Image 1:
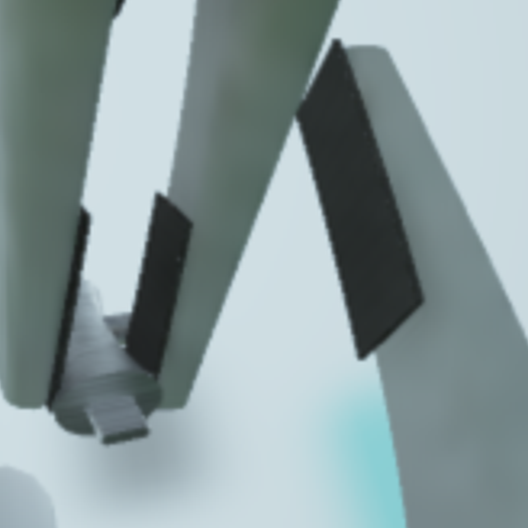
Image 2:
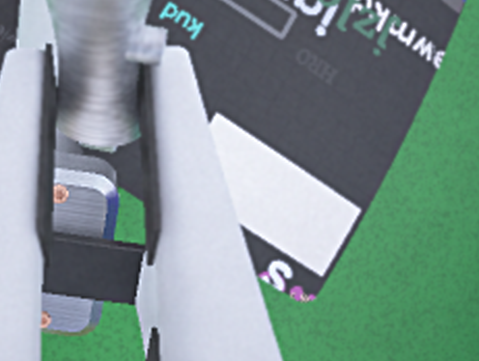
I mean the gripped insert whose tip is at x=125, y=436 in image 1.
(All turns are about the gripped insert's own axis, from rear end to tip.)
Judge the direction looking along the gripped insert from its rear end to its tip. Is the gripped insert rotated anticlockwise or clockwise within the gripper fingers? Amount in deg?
clockwise, 13.9°
